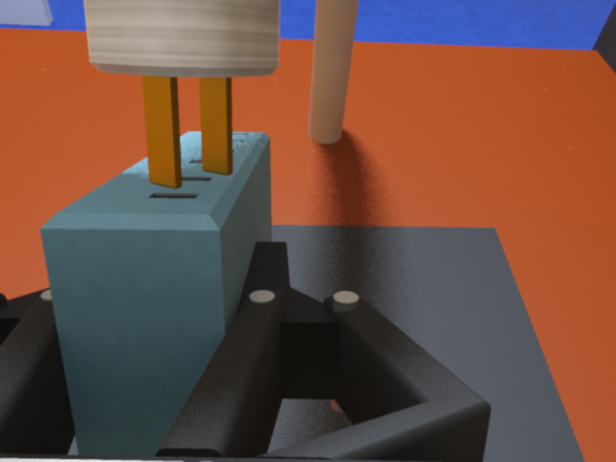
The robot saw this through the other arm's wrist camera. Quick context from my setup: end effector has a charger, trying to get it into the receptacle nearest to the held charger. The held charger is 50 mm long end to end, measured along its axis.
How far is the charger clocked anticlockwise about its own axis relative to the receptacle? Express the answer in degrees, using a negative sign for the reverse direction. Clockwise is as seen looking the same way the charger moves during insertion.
-32
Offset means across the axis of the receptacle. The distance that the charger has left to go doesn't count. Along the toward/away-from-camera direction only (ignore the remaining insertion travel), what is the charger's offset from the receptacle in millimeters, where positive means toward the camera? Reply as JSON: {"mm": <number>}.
{"mm": 4.0}
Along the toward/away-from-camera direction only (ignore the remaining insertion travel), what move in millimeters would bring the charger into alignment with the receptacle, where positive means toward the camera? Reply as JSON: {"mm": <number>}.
{"mm": -4.0}
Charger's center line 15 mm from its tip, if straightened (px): (187, 91)
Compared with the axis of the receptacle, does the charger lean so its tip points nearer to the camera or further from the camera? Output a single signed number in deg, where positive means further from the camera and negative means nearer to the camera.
0
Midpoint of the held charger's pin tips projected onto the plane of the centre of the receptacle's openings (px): (193, 191)
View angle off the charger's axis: 77°
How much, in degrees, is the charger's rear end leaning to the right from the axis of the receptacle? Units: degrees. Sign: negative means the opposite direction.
1
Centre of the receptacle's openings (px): (183, 186)
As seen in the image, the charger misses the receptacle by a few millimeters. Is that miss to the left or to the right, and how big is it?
To the right, 1.8 mm
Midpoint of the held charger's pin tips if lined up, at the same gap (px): (182, 174)
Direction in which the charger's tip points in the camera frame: [-0.03, 0.95, 0.32]
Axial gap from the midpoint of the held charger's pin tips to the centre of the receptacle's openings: 2.2 mm
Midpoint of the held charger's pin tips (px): (193, 179)
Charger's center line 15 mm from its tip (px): (189, 91)
